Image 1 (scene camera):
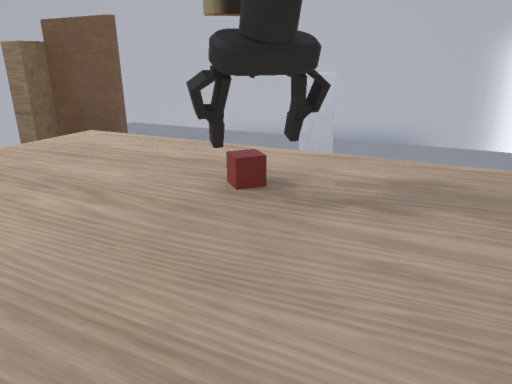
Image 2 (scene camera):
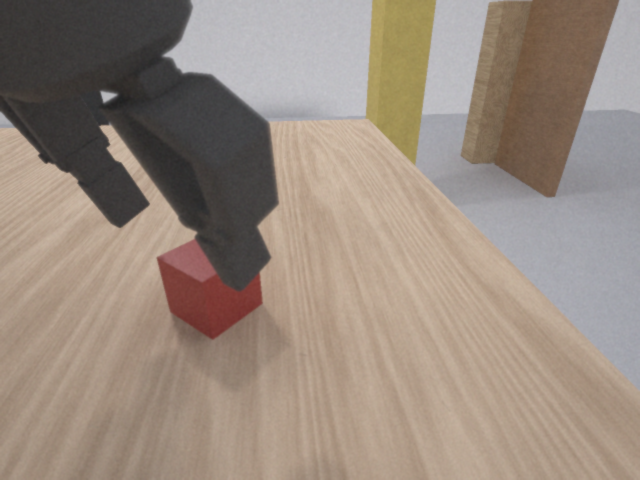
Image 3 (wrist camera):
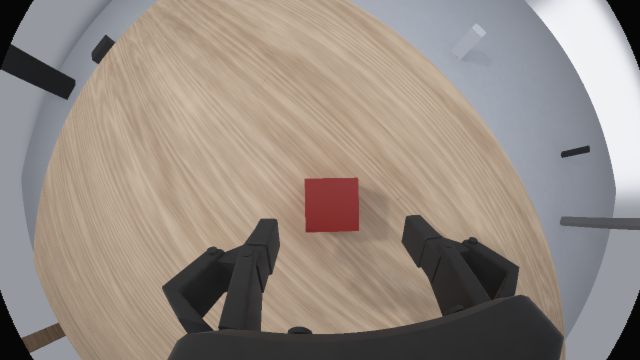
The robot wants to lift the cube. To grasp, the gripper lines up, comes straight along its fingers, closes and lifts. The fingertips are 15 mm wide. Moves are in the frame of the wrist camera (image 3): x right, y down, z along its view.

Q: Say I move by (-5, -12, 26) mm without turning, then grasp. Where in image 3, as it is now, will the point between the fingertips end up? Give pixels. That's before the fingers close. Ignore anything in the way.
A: (331, 204)

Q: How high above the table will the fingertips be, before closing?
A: 24 mm

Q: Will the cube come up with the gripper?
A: Yes
